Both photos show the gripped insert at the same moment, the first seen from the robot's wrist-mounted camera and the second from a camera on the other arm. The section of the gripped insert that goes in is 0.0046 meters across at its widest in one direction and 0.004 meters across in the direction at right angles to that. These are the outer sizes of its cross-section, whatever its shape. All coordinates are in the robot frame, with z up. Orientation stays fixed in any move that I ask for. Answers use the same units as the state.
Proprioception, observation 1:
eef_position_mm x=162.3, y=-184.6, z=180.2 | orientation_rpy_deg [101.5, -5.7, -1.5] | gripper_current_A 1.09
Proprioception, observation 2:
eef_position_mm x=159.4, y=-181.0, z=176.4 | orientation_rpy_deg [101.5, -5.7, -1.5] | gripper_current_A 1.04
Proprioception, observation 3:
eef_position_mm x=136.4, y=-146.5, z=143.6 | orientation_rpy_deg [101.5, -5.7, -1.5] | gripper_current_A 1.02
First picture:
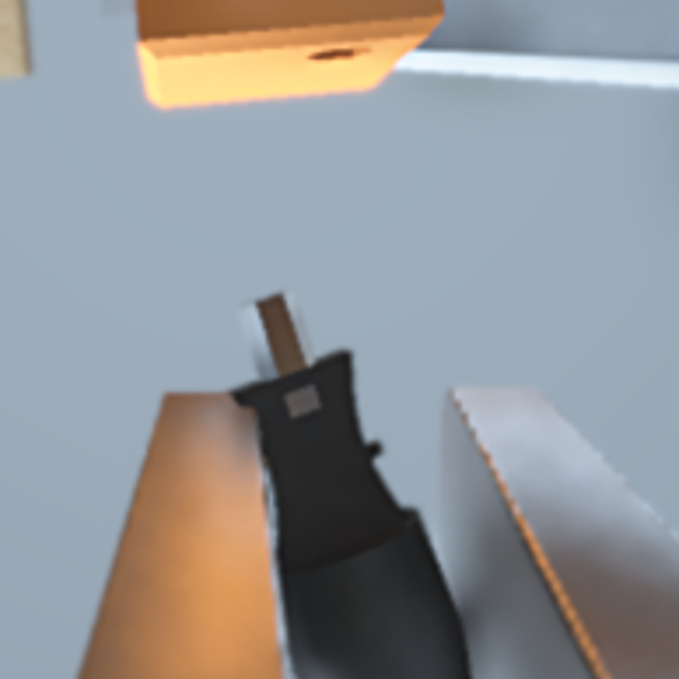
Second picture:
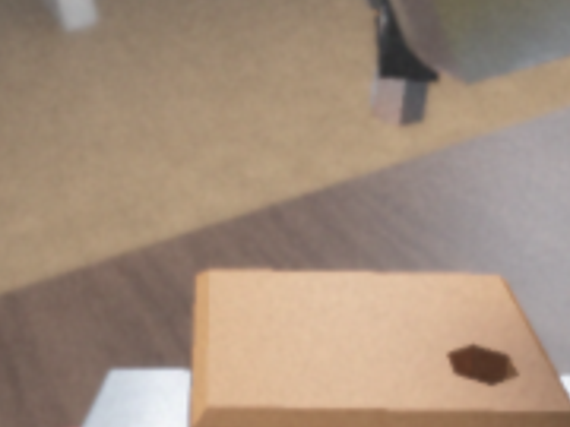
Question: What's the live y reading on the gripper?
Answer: -146.5 mm
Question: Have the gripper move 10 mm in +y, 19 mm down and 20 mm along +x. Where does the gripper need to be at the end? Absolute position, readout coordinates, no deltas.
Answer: x=156.4, y=-136.5, z=124.6
